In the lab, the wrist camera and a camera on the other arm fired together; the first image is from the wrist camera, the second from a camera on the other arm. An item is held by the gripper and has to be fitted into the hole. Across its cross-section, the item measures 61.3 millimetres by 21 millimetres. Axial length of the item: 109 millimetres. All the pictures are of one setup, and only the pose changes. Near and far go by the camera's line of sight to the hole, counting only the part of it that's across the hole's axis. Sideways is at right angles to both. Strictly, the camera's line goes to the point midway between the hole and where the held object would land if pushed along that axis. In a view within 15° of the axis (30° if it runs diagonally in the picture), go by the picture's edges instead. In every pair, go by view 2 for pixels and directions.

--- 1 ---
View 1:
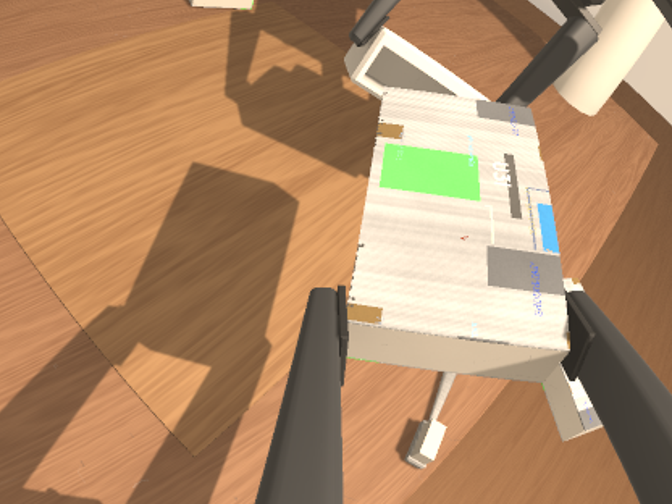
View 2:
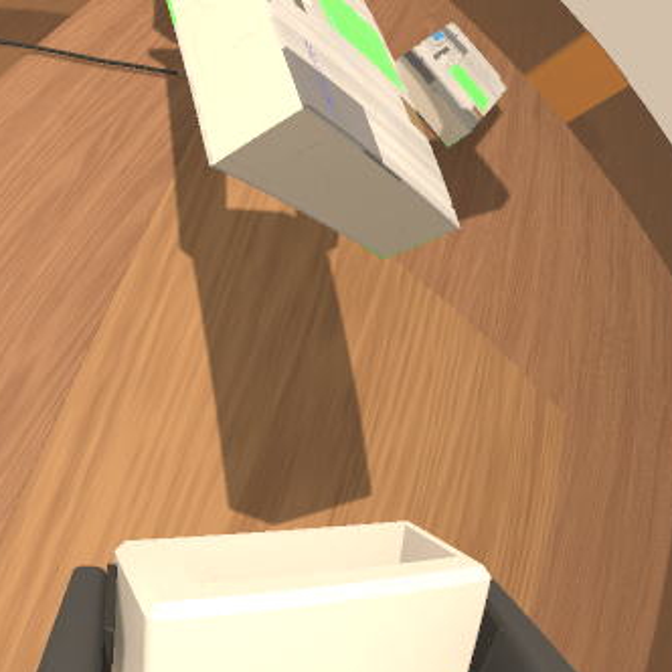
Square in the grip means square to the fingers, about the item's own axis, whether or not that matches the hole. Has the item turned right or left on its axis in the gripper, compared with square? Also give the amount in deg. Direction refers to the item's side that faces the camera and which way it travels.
Right, 2°
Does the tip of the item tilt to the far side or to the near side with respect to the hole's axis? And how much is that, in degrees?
Near side, 20°
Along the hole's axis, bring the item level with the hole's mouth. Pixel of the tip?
(335, 558)

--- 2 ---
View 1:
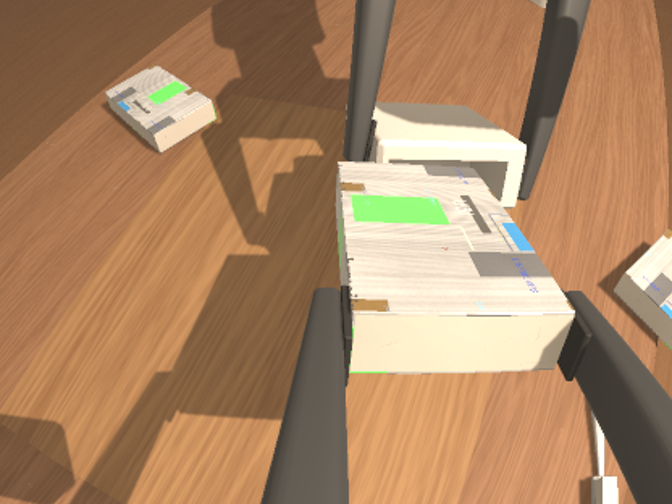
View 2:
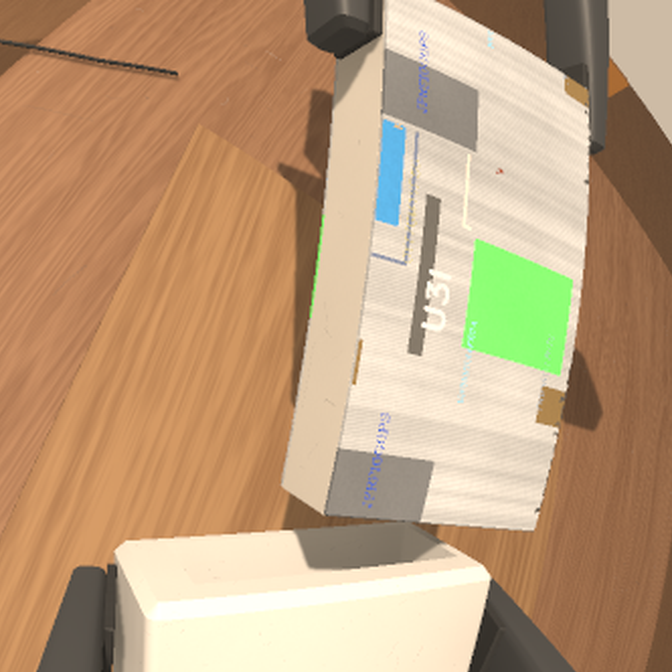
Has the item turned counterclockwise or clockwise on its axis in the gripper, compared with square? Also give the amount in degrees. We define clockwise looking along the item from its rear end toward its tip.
0°
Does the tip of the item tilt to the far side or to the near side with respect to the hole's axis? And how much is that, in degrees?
Near side, 4°
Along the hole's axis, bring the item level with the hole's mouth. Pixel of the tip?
(411, 543)

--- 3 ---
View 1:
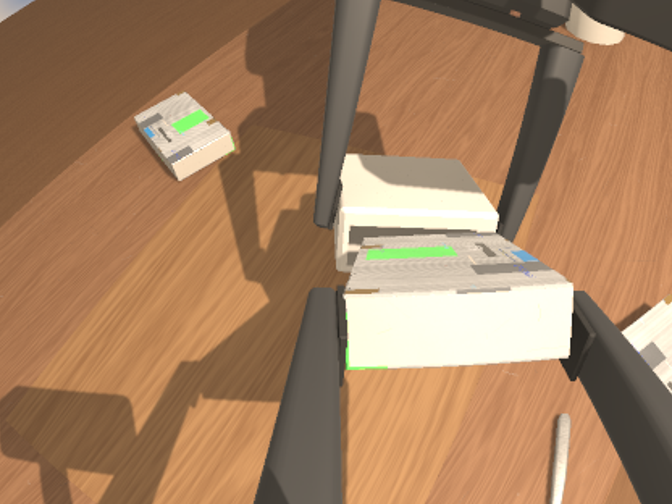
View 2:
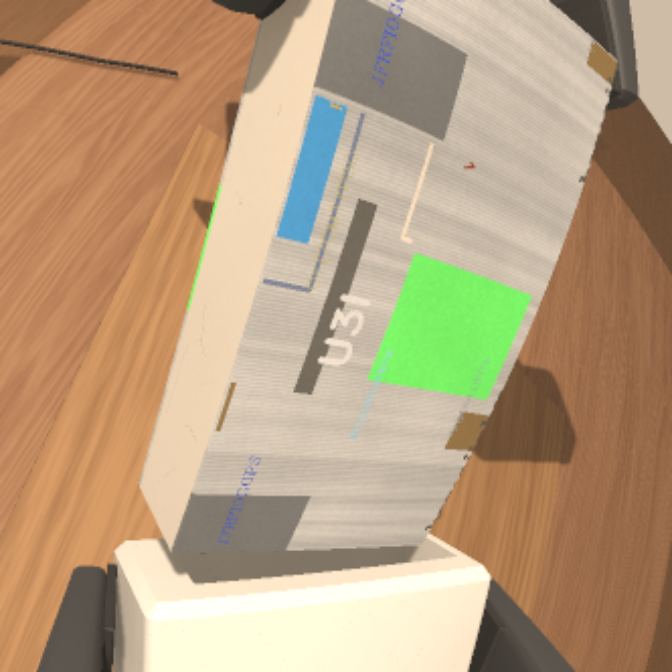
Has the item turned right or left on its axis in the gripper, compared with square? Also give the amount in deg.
Right, 6°
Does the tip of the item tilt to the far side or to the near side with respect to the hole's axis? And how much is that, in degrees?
Far side, 14°
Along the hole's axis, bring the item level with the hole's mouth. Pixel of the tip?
(287, 553)
